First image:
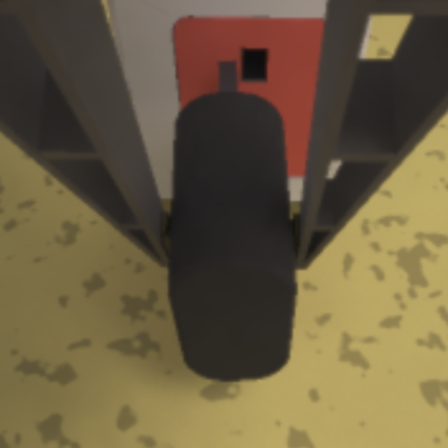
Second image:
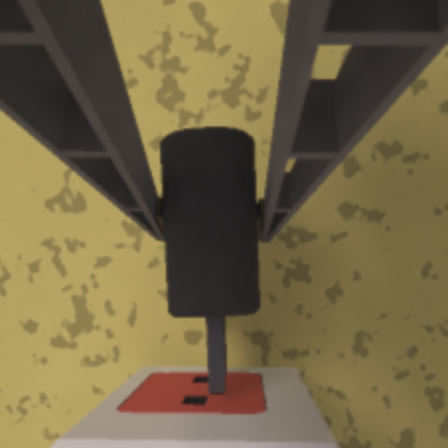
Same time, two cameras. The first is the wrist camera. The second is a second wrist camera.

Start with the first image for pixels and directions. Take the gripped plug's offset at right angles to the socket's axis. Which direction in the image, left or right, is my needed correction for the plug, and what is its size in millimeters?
Right, 5.3 mm
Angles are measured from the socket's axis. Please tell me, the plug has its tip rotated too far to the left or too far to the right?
Too far to the left.
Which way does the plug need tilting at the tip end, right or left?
Right
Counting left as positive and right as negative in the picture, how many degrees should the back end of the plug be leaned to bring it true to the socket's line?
2°
